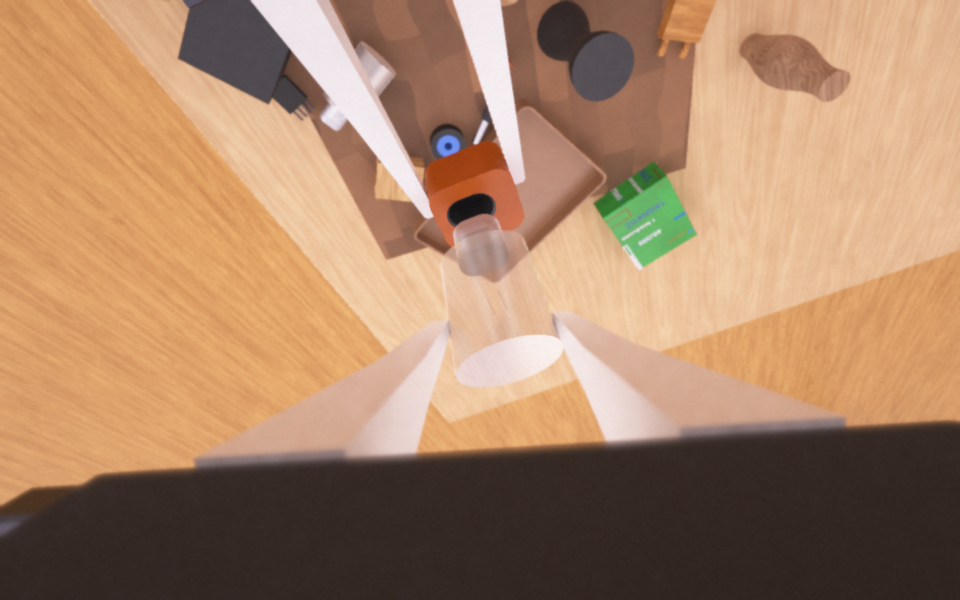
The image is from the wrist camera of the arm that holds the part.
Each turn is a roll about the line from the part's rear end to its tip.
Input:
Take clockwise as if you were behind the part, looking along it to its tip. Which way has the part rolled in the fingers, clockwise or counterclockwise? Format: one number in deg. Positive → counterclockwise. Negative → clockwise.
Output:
+14
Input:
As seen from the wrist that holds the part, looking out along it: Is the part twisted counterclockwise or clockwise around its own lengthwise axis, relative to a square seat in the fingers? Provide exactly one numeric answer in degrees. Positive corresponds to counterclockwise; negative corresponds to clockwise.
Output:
+14
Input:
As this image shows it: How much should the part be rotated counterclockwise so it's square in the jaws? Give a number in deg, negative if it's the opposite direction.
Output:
-14
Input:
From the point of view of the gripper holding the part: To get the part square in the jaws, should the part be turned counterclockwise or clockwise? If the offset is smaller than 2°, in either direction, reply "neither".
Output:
clockwise
